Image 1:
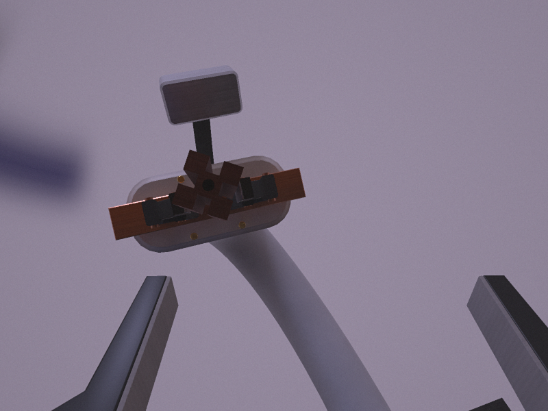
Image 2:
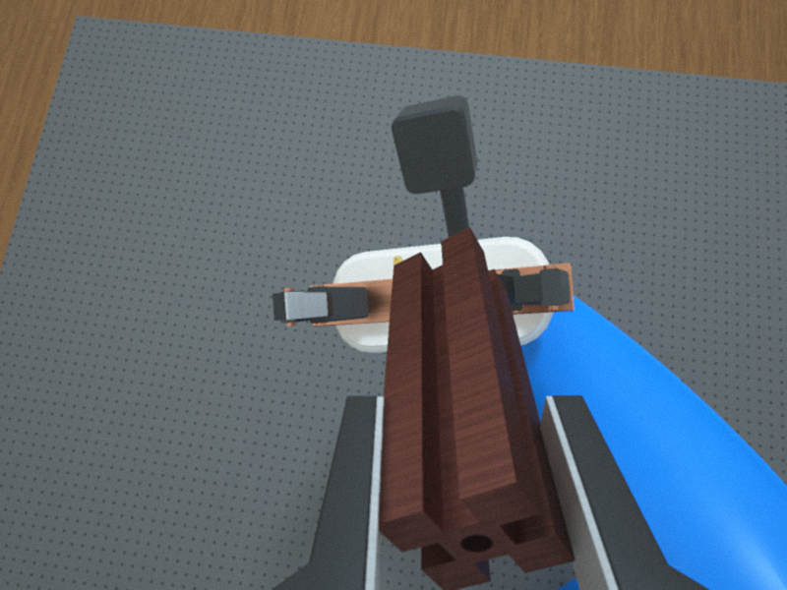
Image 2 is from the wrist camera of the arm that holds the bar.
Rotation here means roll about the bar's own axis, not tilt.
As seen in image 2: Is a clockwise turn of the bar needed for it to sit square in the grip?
Yes
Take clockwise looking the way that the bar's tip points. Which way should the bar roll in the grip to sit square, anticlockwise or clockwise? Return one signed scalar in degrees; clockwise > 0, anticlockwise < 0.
30
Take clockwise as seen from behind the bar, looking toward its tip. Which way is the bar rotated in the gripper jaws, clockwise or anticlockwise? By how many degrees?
Anticlockwise, 30°
